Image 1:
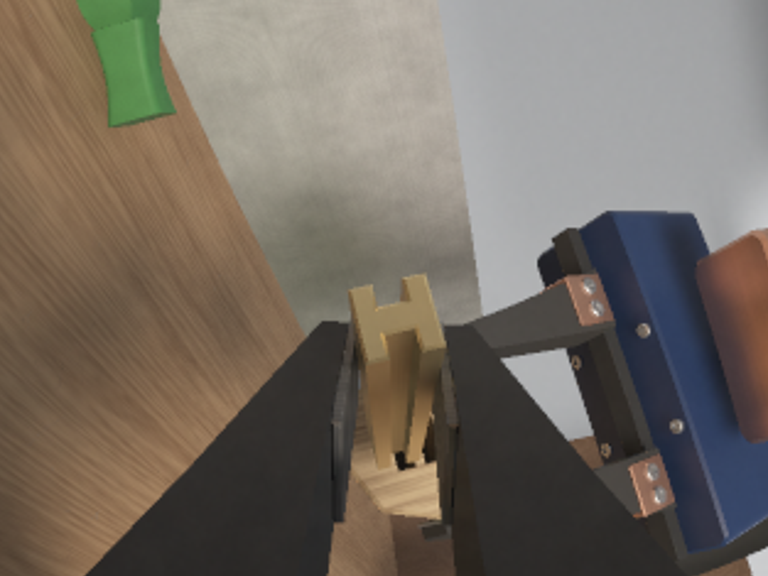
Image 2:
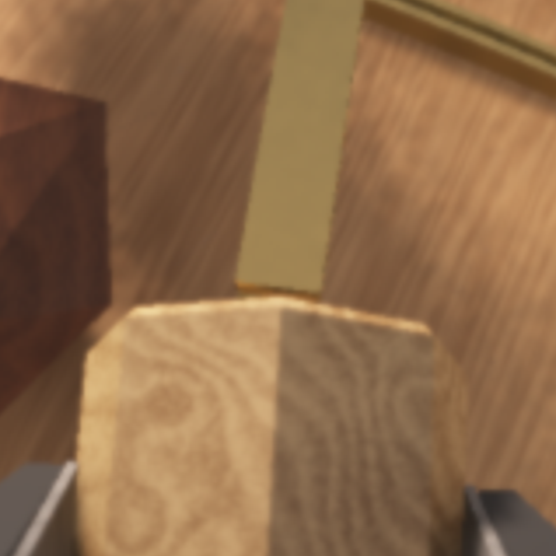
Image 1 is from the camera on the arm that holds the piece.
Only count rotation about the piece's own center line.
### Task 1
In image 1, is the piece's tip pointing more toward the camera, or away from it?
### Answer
Away
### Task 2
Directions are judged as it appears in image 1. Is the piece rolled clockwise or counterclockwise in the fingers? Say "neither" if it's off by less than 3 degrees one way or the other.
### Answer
Counterclockwise
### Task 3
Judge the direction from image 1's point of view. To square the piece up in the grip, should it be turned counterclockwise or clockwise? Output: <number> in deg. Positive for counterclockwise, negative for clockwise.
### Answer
-15
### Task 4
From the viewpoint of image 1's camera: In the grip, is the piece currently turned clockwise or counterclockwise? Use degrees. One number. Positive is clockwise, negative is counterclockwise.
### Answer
-15
